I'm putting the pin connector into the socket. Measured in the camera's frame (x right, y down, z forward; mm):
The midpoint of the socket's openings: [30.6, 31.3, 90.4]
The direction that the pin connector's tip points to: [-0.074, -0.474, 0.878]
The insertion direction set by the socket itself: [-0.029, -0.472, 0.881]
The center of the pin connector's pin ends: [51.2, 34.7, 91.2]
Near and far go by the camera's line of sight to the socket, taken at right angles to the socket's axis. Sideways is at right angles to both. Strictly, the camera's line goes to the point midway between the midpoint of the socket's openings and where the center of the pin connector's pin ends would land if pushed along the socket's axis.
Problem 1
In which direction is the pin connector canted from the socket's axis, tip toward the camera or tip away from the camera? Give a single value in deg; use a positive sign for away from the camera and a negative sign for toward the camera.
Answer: -1
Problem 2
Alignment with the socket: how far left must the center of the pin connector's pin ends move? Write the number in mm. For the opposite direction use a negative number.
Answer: 15.9
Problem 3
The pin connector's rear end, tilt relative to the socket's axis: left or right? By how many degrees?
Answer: Right, 2°
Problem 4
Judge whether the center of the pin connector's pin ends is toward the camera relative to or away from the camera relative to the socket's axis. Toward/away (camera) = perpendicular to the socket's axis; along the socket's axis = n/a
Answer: Away
